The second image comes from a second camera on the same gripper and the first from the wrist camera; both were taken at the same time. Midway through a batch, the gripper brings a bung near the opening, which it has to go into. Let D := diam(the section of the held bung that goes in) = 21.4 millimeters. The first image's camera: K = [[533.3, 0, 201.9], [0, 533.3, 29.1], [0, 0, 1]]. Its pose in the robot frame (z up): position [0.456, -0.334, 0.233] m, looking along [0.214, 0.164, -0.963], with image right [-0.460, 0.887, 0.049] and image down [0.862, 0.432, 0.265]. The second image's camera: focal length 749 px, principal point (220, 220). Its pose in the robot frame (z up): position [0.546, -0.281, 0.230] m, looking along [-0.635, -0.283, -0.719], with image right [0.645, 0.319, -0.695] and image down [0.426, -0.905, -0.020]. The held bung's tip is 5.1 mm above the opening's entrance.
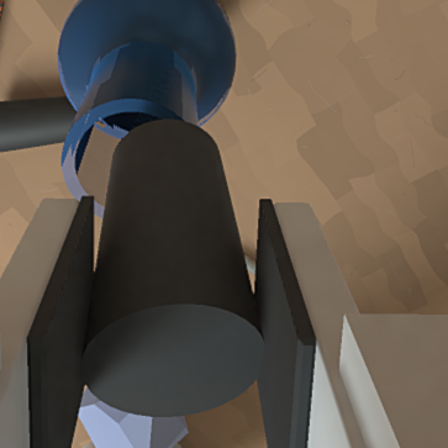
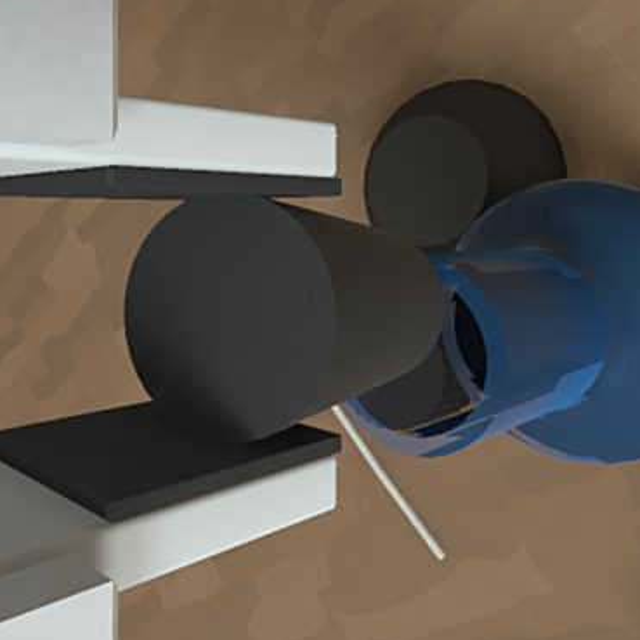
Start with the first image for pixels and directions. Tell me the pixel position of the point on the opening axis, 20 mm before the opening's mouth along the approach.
(121, 228)

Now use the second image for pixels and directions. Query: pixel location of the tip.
(368, 304)

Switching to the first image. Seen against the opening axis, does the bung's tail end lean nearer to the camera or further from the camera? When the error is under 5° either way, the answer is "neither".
further

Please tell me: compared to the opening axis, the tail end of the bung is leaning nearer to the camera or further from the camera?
further

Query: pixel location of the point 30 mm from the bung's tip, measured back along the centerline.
(172, 316)

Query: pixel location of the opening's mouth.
(131, 163)

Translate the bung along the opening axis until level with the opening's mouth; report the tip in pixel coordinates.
(167, 149)

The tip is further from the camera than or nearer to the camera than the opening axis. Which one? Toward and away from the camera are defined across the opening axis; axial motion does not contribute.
nearer

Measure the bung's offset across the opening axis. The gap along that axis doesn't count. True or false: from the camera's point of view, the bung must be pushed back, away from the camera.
True

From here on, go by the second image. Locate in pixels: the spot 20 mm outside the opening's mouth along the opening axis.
(318, 372)

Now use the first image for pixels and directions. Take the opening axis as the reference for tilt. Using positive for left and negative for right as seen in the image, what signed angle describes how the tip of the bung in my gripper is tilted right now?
4°

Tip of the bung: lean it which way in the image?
Right

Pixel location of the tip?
(166, 163)

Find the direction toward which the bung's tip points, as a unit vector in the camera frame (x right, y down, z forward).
[-0.09, -0.45, 0.89]

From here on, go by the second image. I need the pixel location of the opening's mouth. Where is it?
(408, 354)

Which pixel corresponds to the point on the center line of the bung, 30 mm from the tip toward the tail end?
(255, 312)

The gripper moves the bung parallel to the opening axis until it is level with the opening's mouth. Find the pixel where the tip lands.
(389, 301)

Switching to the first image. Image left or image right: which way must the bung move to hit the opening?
Image left

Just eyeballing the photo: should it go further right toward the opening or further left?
It should go further left.

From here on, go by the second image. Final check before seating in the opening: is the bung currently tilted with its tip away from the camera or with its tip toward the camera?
It is tilted with its tip 12° away from the camera.

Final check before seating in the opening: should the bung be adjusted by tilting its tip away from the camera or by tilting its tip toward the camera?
It should be adjusted by tilting its tip 12° toward the camera.

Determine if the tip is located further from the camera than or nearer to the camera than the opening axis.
further

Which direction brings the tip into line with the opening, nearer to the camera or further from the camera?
nearer
